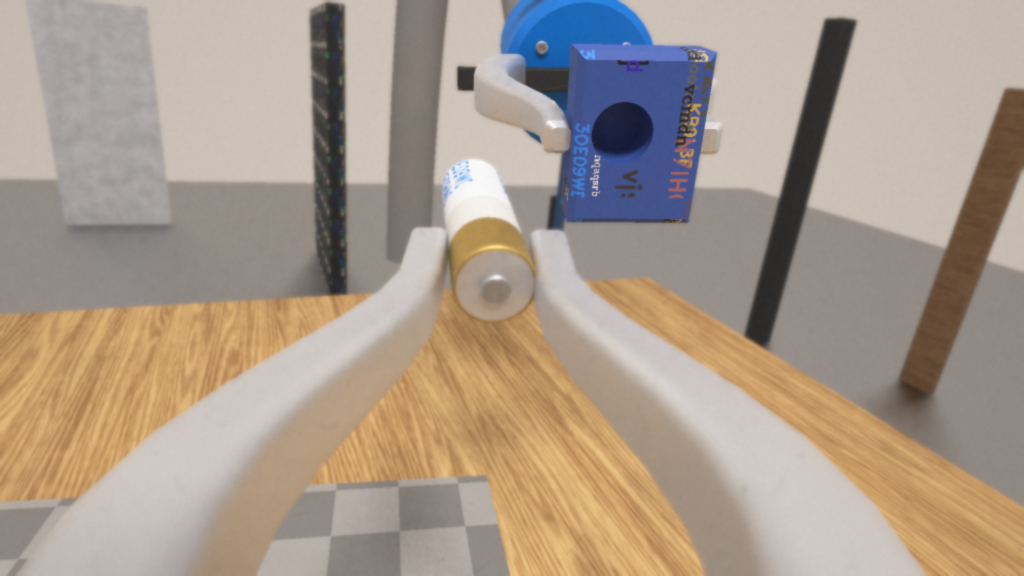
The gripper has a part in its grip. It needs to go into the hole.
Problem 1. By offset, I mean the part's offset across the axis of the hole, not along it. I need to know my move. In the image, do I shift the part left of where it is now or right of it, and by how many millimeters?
Right of it, 39 mm

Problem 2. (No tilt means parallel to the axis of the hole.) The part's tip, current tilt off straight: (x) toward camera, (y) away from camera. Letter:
x

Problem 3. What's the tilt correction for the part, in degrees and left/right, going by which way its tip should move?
6° right

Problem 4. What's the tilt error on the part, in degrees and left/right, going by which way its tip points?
6° left

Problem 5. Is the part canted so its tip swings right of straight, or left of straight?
Left
